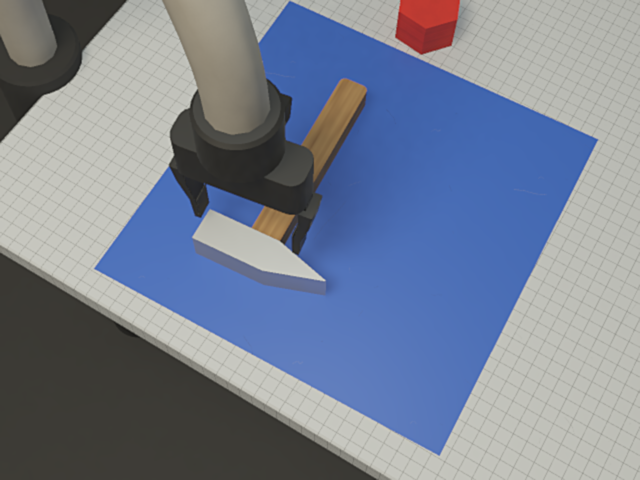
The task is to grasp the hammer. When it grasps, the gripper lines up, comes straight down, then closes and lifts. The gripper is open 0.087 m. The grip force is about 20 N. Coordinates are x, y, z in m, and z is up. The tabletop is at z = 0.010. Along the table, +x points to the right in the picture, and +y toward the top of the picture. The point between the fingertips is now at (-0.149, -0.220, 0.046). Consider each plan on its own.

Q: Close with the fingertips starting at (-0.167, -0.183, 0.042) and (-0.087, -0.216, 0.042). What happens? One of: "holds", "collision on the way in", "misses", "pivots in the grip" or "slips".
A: misses

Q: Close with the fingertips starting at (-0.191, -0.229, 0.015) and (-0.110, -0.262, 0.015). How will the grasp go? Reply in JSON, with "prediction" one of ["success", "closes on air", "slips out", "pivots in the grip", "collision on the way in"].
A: {"prediction": "collision on the way in"}

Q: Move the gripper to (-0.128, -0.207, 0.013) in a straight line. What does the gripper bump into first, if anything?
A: The hammer

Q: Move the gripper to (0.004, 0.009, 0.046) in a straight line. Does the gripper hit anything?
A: No.
